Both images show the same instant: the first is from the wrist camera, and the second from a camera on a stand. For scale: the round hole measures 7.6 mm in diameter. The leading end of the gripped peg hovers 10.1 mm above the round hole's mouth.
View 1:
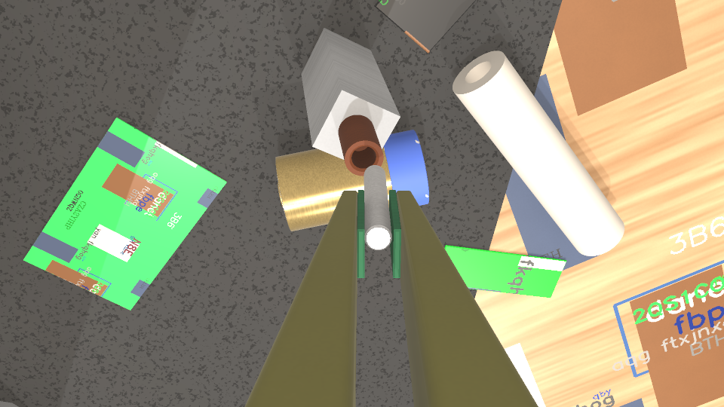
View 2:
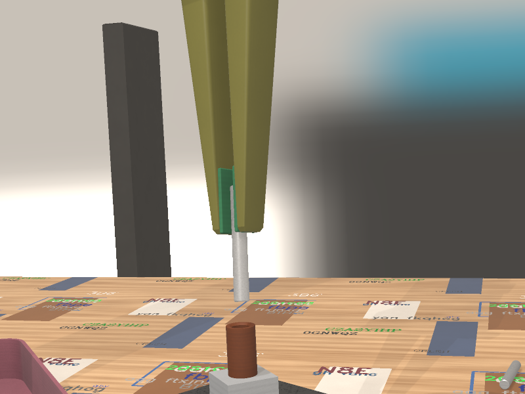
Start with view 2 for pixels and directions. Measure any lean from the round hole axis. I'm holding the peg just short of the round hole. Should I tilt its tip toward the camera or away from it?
Away from the camera.

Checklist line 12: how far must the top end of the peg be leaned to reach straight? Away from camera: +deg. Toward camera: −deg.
-11.9°

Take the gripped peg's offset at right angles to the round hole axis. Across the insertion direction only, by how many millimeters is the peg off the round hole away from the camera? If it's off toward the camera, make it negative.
-1.6 mm

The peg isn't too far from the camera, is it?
No, it isn't.
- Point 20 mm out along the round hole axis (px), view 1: (373, 189)
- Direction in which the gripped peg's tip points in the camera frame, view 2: [0.04, 0.99, -0.12]
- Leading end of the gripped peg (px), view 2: (241, 301)
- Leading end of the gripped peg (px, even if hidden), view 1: (374, 174)
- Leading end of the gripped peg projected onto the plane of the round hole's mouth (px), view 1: (370, 159)
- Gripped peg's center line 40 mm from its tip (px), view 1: (377, 226)
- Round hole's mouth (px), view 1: (364, 158)
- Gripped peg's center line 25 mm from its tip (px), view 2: (239, 240)
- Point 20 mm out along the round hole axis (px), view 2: (238, 276)
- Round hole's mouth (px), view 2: (240, 325)
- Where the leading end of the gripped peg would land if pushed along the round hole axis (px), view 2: (243, 326)

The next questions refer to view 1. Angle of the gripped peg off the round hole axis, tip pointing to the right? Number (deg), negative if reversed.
4.4

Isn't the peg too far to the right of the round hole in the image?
Yes

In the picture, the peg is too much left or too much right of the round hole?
Too much right
